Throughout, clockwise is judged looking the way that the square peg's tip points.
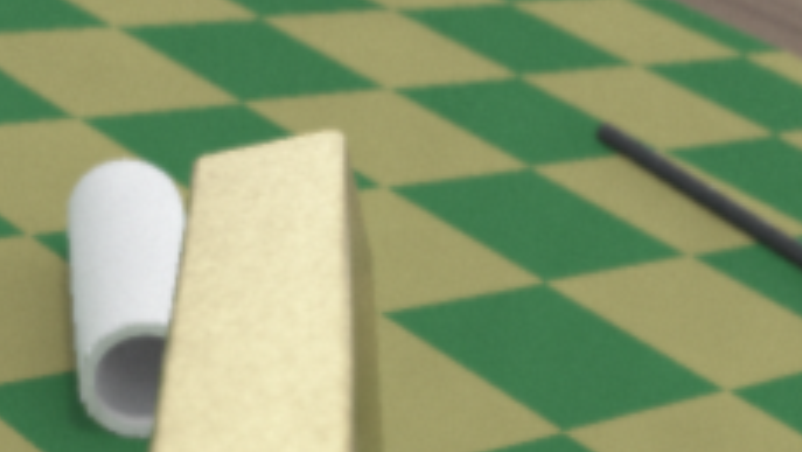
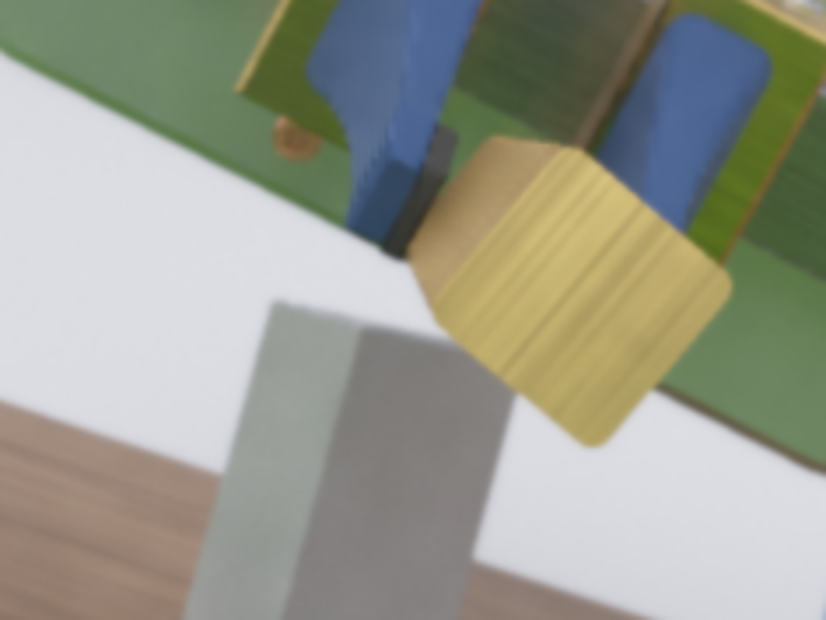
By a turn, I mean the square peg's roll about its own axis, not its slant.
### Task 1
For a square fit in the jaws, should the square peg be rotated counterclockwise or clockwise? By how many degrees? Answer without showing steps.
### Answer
Clockwise, 12 degrees
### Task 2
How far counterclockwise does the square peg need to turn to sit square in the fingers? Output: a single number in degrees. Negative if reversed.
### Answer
-12
